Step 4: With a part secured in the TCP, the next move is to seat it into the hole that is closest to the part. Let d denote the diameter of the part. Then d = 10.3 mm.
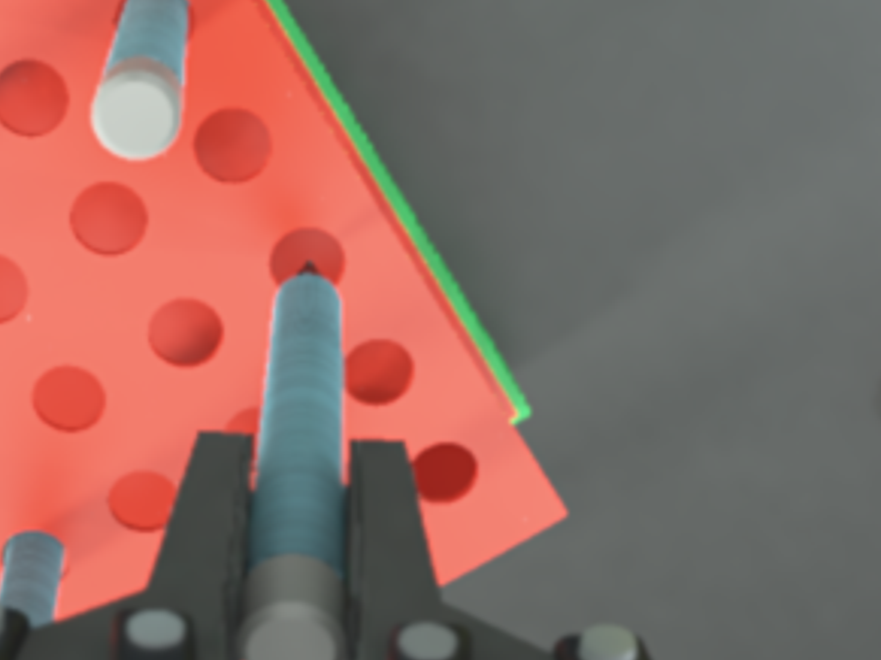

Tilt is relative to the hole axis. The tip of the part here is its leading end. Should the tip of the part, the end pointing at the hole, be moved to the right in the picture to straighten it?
No

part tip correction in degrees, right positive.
-5

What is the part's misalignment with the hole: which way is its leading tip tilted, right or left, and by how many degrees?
Right, 5 degrees
